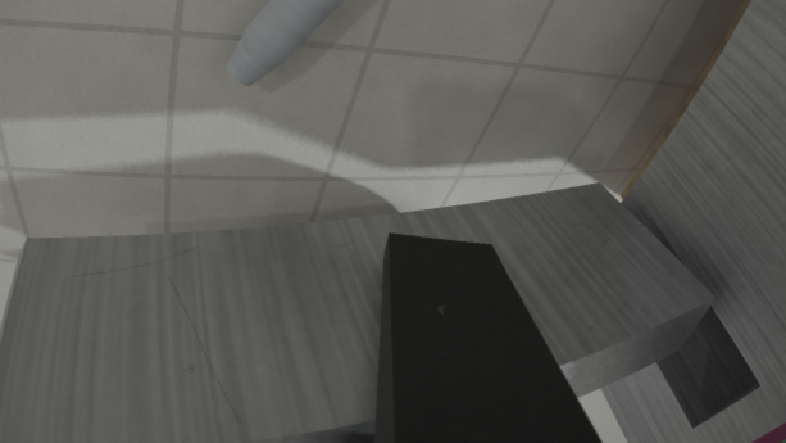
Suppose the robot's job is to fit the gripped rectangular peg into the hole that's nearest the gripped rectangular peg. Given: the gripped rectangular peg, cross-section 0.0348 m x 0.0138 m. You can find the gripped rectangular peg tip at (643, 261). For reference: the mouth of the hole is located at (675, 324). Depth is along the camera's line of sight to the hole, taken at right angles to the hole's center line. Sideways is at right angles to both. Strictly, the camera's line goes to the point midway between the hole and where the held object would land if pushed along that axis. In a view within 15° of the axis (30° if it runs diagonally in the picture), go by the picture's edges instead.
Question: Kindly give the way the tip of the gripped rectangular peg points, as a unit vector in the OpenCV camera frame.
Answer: [0.94, -0.04, 0.33]
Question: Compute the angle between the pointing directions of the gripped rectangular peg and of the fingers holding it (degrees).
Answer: 72.5°
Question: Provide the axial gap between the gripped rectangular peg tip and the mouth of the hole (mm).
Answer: 3.0 mm
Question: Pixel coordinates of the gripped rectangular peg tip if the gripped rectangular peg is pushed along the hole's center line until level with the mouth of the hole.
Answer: (653, 258)
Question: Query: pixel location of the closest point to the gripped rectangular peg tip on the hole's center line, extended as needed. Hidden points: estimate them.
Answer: (666, 328)
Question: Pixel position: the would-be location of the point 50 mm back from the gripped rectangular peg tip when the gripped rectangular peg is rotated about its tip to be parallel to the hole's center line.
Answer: (404, 318)
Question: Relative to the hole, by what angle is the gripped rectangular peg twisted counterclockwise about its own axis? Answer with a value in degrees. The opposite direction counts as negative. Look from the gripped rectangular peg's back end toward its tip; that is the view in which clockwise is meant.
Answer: +12.2
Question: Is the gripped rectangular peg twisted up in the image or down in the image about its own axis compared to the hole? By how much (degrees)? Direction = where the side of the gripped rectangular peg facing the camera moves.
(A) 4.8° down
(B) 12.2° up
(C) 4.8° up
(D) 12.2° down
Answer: B
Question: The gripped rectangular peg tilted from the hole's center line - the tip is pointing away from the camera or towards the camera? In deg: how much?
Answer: Towards, 3.0°
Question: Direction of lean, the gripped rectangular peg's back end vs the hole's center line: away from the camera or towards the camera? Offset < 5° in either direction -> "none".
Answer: none
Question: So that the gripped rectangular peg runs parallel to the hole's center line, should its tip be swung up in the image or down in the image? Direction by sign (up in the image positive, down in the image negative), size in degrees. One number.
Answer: -0.9
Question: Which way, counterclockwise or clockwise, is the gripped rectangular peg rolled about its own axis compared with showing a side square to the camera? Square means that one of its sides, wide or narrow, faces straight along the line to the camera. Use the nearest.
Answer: Counterclockwise
